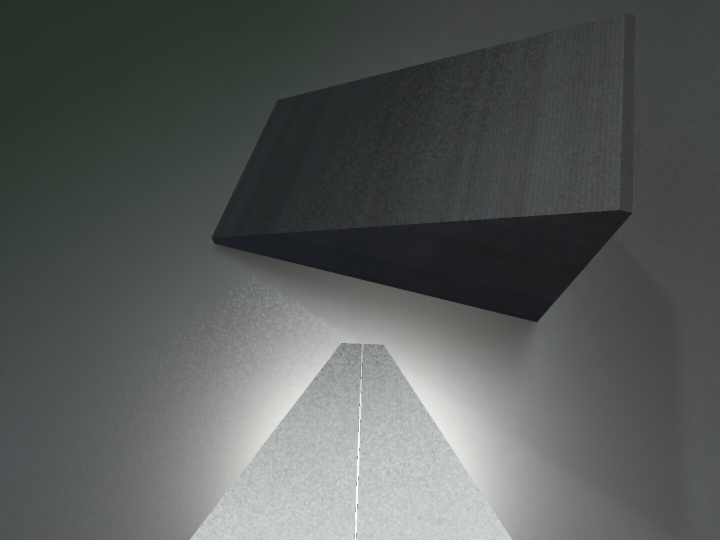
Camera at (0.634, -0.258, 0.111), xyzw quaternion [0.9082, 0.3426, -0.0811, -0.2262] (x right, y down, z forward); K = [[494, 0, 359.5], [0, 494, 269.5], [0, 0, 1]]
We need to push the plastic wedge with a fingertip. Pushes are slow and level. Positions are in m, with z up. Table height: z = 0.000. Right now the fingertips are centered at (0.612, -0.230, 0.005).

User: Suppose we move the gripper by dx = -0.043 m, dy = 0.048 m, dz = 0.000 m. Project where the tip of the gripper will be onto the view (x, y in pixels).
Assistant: (359, 133)

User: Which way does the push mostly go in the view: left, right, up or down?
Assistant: up

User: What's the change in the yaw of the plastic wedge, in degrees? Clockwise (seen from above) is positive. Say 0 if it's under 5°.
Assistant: 47

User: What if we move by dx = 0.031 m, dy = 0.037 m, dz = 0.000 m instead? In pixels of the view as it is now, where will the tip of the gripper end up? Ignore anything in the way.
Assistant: (567, 319)
